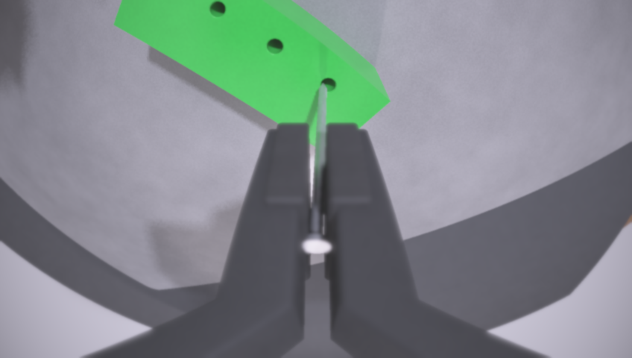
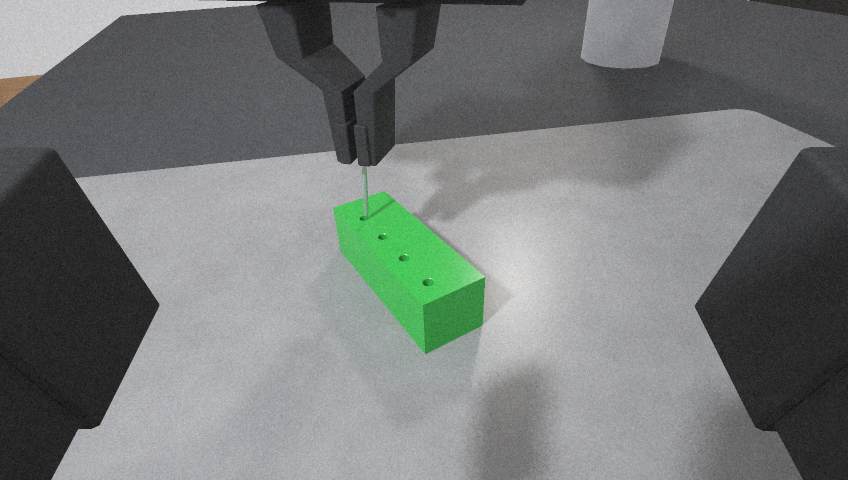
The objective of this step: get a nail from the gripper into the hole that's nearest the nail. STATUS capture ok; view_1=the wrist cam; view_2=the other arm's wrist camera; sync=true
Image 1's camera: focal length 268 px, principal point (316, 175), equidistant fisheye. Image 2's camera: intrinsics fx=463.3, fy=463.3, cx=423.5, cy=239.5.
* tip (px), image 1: (323, 83)
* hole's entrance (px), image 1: (328, 85)
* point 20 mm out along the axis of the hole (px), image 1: (331, 129)
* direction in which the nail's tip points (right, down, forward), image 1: [0.04, -0.76, 0.65]
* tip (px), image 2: (366, 218)
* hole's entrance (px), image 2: (364, 217)
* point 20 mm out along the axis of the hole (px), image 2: (359, 176)
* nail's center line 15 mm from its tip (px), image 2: (365, 186)
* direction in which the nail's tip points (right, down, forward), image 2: [-0.02, 0.85, 0.53]
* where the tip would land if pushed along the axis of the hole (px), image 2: (366, 219)
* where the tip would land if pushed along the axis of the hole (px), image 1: (323, 83)

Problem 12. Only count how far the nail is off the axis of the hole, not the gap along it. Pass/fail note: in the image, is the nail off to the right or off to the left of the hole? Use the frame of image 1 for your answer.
Off to the left

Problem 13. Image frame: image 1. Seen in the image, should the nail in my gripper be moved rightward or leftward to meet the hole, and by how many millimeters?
Rightward, 1.3 mm

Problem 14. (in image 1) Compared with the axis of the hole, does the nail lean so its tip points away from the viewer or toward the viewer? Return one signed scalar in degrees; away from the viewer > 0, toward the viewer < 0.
-4

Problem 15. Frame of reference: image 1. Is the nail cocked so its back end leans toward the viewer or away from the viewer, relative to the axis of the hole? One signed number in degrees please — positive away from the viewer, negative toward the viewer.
+4

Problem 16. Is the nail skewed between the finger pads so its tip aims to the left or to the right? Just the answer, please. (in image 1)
right

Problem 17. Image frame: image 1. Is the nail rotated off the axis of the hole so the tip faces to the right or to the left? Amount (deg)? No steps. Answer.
2° right

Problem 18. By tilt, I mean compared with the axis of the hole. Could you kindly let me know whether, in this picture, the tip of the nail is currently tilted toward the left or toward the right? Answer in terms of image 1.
The tip is tilted toward the right.

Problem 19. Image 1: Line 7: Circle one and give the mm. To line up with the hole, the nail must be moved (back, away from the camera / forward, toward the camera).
Back, away from the camera, 0.7 mm

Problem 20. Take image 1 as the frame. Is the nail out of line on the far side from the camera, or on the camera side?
On the camera side, 0.7 mm.

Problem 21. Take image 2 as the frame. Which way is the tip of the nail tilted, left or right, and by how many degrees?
Left, 4 degrees

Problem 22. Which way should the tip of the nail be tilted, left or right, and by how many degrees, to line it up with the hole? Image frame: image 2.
Right, 4 degrees
